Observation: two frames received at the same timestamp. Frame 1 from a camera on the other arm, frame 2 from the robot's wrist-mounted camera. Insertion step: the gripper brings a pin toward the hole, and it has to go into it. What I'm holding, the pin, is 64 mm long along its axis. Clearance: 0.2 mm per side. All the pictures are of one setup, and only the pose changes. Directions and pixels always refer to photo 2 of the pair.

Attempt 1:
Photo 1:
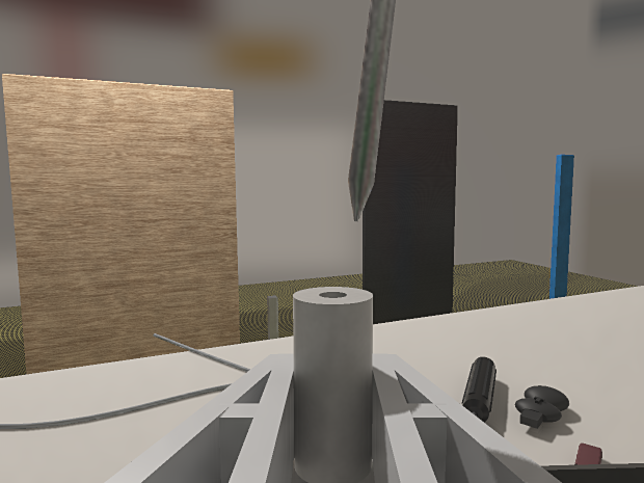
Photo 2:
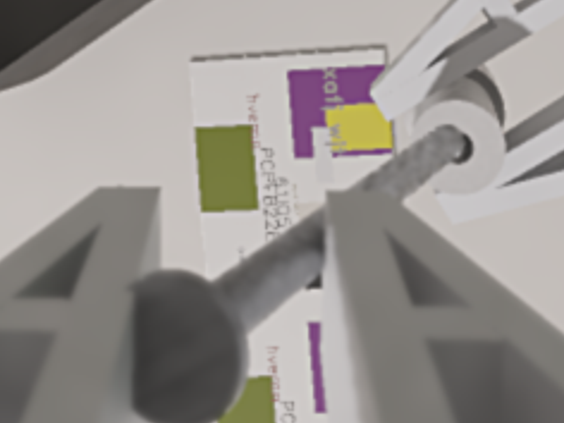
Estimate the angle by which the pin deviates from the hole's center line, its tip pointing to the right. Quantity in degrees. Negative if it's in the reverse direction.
13.2
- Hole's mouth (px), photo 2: (457, 147)
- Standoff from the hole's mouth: 10 mm

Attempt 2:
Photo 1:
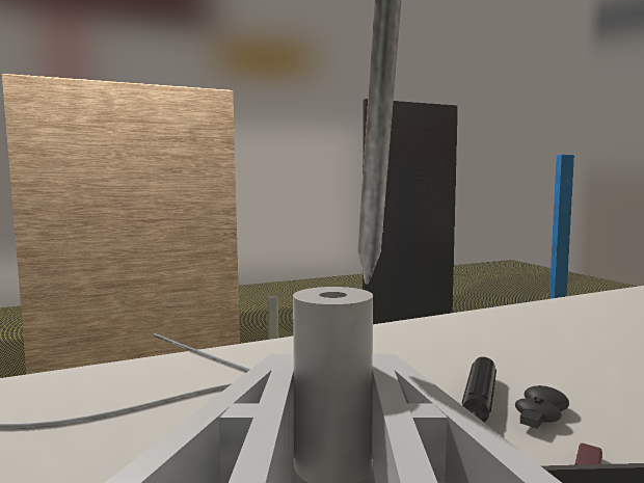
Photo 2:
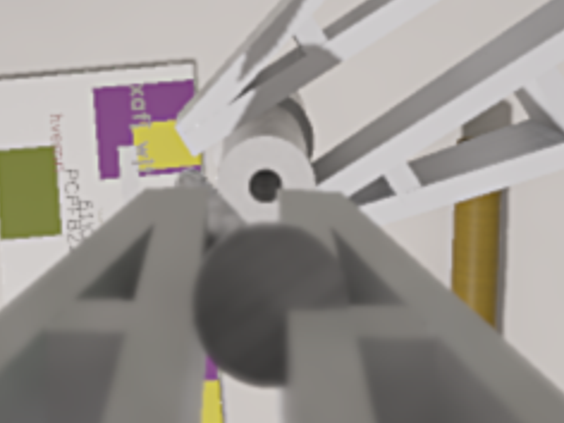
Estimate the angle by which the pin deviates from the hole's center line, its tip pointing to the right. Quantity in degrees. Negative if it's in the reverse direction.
-6.6
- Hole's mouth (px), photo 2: (265, 186)
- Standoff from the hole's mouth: 0 mm

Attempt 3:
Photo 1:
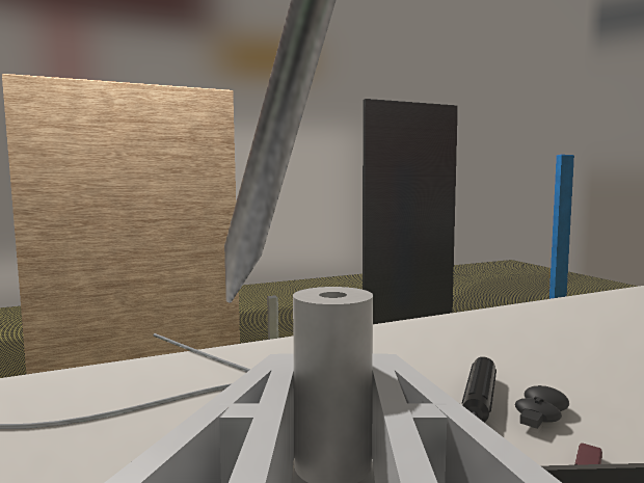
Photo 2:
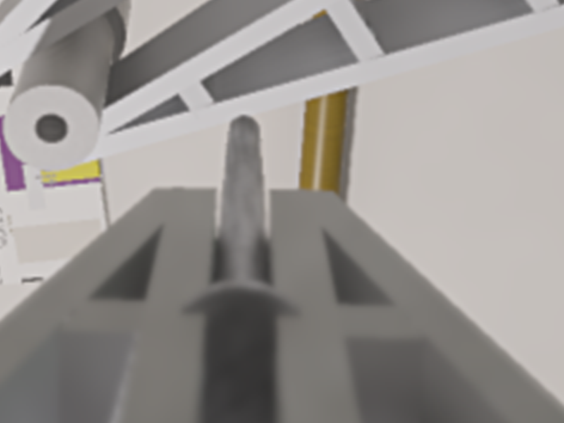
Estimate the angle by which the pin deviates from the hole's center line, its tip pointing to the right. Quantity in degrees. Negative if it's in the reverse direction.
4.6
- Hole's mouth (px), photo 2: (51, 128)
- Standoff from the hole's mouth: 4 mm

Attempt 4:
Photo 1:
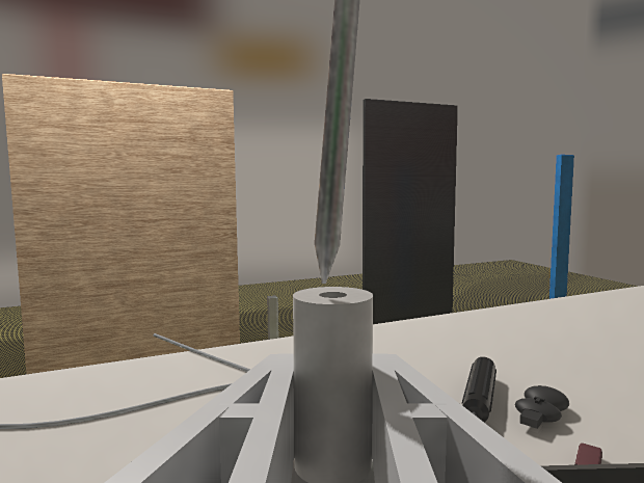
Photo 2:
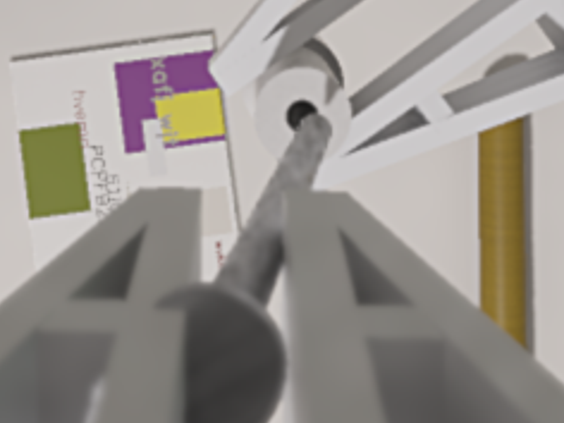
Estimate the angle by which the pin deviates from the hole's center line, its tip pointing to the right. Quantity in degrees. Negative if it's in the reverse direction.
8.6
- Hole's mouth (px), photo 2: (302, 116)
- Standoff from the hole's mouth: 2 mm

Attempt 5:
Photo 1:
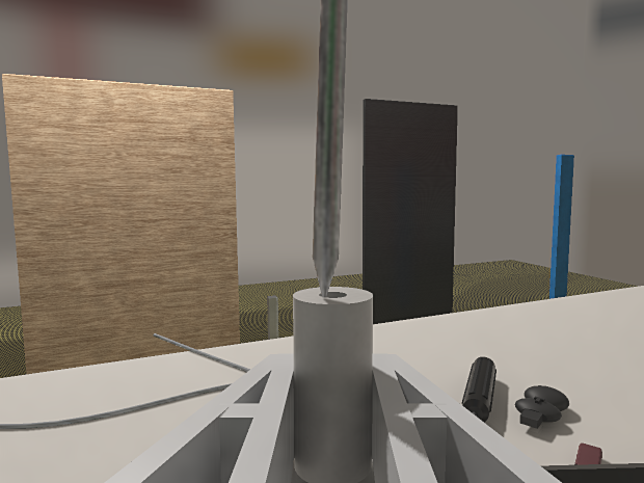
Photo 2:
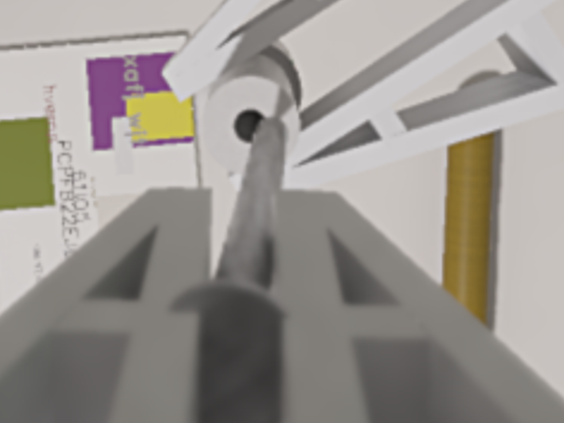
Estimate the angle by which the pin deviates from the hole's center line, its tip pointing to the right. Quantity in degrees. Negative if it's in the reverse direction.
3.3
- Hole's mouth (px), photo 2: (250, 126)
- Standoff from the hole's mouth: 0 mm

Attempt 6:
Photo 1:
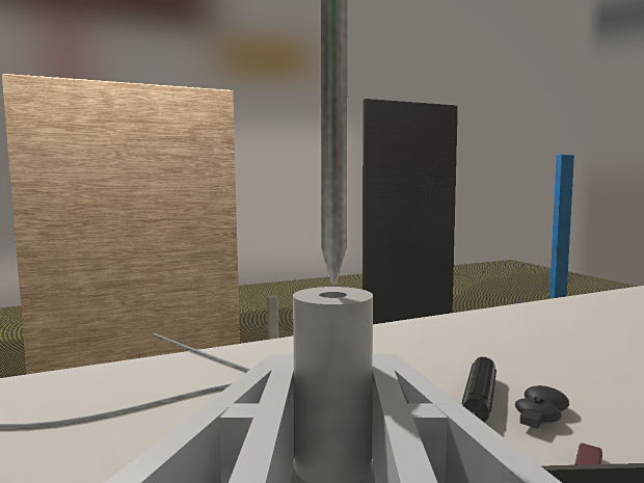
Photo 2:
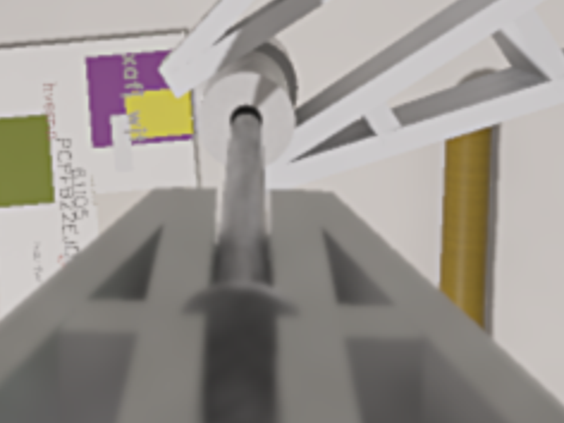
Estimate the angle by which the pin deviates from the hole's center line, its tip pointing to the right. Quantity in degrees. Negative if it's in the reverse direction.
0.2
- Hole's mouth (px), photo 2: (246, 121)
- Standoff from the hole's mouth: 1 mm
